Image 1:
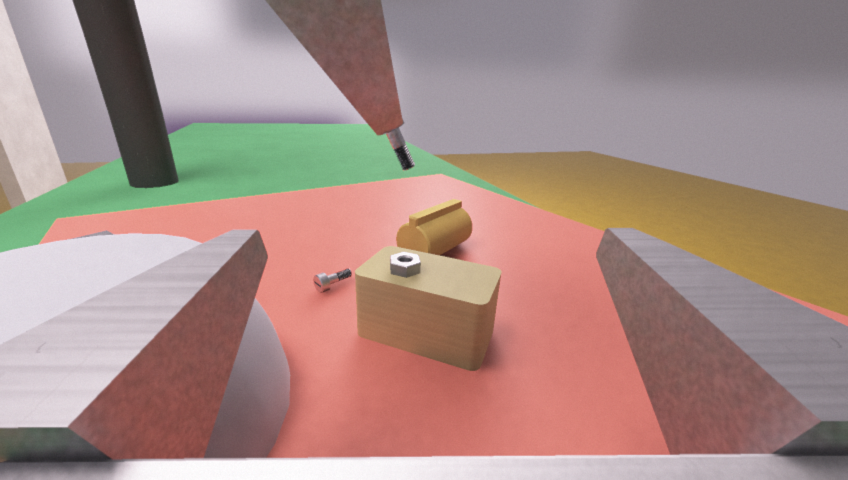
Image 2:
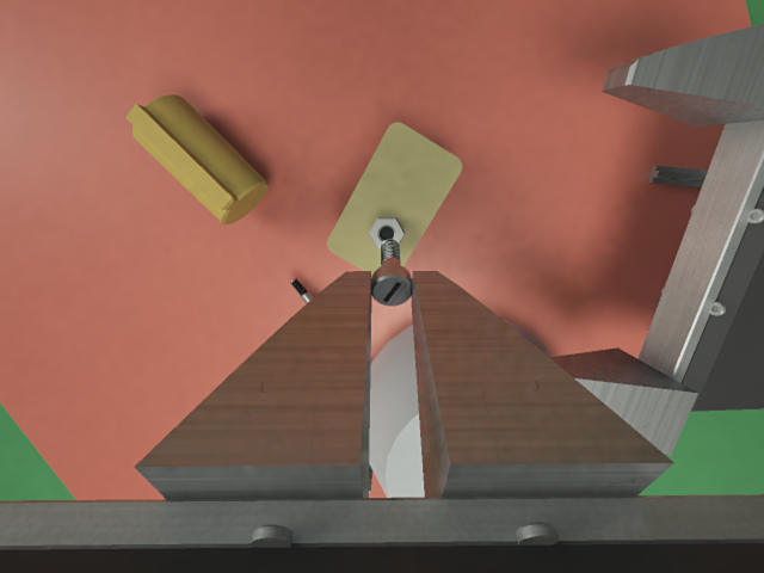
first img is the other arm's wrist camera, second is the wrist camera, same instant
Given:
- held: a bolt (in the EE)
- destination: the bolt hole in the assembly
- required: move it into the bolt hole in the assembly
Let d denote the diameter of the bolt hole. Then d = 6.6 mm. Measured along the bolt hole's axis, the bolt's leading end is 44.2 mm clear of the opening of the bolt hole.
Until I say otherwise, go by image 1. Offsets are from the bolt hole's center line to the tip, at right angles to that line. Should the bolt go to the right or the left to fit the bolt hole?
It should go to the left.
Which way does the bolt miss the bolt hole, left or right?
right
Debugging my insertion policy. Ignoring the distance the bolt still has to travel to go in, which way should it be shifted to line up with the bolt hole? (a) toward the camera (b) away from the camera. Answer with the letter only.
b
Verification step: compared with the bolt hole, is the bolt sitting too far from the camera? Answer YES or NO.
NO
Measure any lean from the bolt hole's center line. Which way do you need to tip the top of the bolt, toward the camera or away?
away
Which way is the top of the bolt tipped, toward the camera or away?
toward
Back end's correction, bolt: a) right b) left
a
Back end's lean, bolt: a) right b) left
b
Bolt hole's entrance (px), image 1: (405, 258)
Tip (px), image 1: (409, 167)
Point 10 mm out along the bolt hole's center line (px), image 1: (405, 239)
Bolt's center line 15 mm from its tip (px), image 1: (393, 134)
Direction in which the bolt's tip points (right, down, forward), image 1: [0.39, 0.80, 0.47]
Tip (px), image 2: (390, 246)
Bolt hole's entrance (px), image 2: (386, 234)
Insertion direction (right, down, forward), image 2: [0.05, -0.23, 0.97]
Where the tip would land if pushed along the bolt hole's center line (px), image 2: (393, 232)
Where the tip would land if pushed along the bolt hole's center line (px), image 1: (406, 261)
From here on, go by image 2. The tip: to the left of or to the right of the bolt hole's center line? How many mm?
Right, 2.9 mm
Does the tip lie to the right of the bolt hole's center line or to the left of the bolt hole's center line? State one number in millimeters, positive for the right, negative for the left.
2.9
